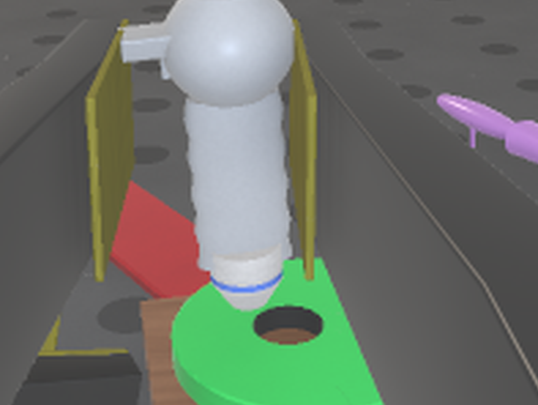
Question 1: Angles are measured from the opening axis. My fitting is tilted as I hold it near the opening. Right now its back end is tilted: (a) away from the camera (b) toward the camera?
b
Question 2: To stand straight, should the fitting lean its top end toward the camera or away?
away
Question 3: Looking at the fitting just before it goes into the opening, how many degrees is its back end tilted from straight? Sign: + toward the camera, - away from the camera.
+2°
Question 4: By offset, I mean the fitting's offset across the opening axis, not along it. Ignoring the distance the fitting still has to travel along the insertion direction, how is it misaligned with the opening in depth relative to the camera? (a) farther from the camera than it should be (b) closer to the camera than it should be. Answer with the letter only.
b
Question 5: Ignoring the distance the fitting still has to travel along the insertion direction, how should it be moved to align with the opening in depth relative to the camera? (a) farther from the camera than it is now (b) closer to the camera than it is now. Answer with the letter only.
a
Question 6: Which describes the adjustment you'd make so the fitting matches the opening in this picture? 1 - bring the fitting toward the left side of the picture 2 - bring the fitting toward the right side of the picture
2
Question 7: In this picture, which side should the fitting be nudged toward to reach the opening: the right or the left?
It should be nudged toward the right.
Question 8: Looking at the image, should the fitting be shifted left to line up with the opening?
No
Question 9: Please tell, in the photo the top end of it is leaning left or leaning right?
left
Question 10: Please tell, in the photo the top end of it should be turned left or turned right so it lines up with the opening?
right
